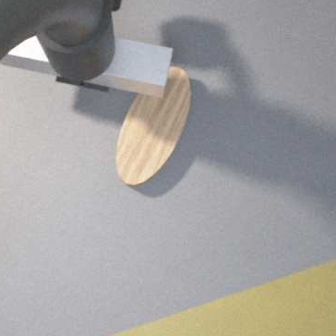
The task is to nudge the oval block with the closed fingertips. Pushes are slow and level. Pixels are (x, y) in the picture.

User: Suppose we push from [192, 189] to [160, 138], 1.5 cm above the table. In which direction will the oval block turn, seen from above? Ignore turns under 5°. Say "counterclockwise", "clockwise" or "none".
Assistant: none
